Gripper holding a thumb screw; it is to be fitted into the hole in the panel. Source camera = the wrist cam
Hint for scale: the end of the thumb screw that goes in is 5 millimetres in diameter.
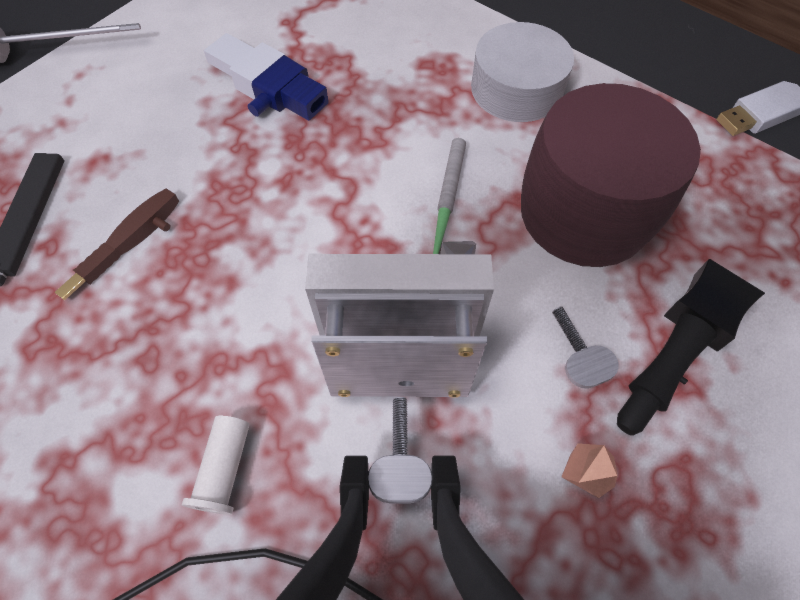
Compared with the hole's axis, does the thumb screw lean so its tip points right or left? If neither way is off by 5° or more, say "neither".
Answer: neither
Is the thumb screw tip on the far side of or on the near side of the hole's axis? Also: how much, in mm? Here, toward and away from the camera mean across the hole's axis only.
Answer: far side, 1.6 mm
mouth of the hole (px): (406, 383)
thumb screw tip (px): (399, 399)
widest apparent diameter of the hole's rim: 16 px
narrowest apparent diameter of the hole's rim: 5 px
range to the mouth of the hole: 19.2 cm
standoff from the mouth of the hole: 4.9 mm
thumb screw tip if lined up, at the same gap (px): (406, 397)
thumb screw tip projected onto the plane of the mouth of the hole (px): (400, 385)
